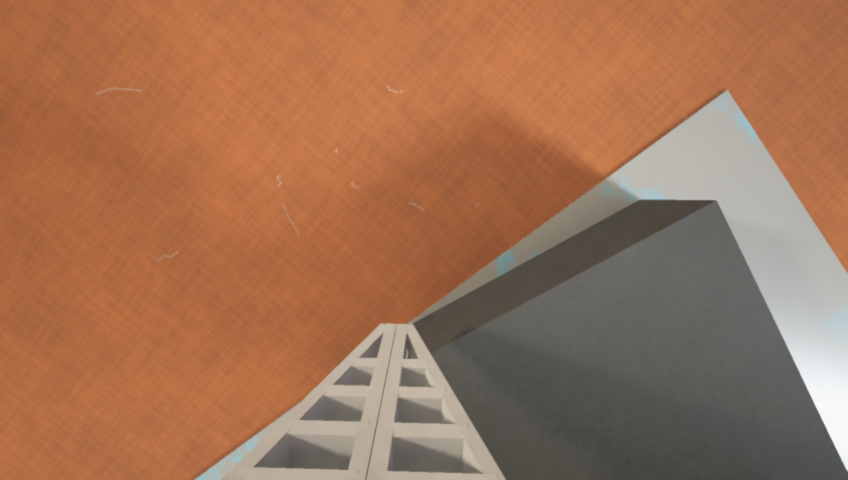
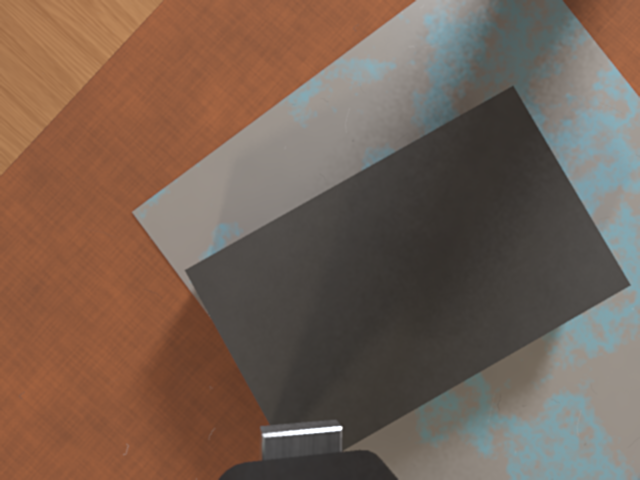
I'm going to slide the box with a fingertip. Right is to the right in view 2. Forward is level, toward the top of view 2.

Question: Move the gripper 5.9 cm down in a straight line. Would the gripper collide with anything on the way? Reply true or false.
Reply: true
